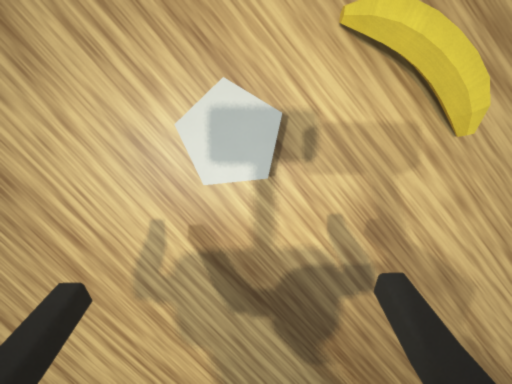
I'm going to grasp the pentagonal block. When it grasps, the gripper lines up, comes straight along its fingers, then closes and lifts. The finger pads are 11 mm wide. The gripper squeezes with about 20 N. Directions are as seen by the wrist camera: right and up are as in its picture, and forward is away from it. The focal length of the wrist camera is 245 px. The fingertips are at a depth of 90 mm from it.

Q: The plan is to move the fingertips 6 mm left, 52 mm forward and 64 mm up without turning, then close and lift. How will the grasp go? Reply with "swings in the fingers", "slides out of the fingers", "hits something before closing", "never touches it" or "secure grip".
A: slides out of the fingers
